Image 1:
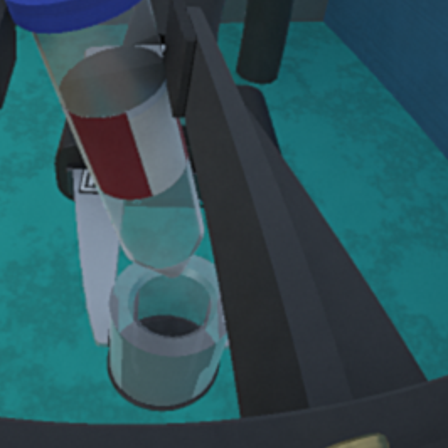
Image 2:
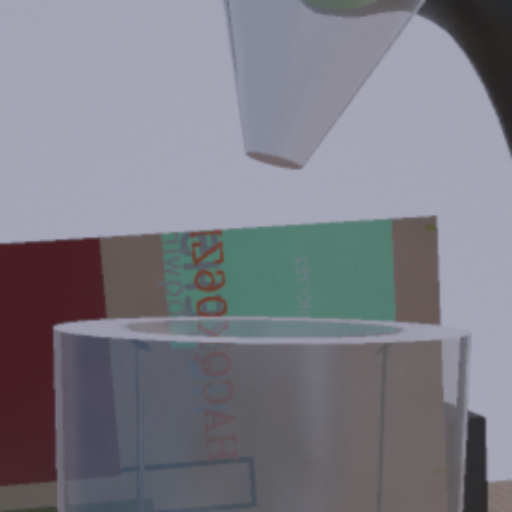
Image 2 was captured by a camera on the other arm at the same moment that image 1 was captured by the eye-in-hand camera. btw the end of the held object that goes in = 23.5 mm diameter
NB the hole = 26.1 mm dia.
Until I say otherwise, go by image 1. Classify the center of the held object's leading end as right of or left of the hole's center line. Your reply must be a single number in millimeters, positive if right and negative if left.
-1
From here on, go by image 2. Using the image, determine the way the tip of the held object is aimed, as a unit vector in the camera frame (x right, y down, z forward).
[-0.24, 0.96, 0.11]
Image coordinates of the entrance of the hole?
x=261, y=327
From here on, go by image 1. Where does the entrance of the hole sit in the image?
x=173, y=301
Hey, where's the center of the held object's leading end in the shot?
x=173, y=269
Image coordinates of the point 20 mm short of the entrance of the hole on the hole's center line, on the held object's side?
x=178, y=267
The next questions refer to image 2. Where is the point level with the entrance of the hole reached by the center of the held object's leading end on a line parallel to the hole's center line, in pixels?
x=271, y=328
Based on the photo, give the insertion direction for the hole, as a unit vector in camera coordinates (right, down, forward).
[-0.01, 0.98, 0.18]
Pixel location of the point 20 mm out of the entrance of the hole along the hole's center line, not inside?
x=264, y=128
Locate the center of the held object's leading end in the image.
x=273, y=160
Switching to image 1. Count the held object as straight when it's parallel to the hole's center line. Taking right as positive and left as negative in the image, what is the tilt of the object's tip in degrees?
12°
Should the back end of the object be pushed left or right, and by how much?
Right, 12°
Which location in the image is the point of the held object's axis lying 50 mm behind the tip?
x=140, y=167
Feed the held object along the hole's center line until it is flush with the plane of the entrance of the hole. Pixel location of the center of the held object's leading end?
x=170, y=297
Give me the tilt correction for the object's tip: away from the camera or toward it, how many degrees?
Toward the camera, 6°
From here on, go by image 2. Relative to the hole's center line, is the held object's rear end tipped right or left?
right
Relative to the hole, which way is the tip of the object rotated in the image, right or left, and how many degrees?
Left, 13 degrees
